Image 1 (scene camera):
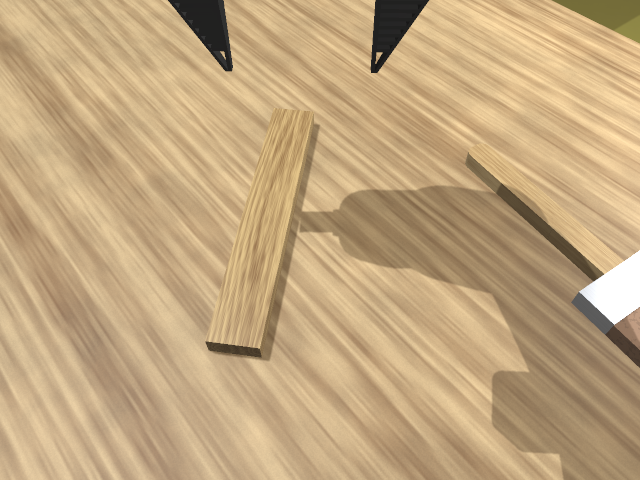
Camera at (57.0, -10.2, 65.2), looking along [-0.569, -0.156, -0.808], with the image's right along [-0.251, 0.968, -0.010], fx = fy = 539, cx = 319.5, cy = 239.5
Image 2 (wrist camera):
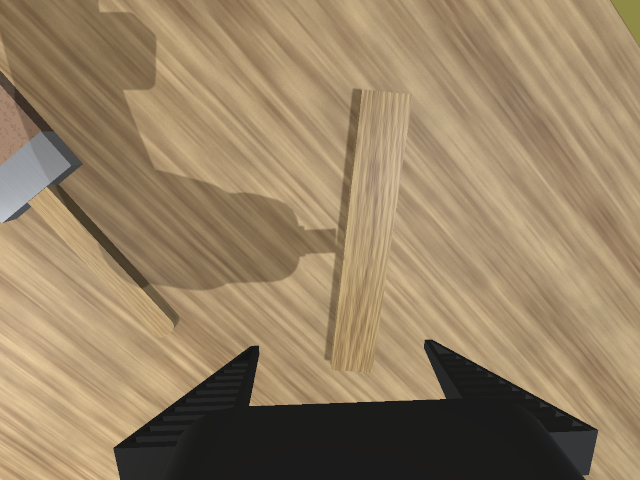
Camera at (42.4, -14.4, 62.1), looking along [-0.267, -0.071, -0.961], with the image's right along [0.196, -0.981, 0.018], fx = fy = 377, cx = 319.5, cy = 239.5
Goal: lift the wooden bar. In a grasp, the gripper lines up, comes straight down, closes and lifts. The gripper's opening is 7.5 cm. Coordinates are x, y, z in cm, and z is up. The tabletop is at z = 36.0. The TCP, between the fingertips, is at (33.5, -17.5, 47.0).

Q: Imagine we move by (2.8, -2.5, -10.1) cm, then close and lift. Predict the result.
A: It's held firmly, and lifts cleanly.
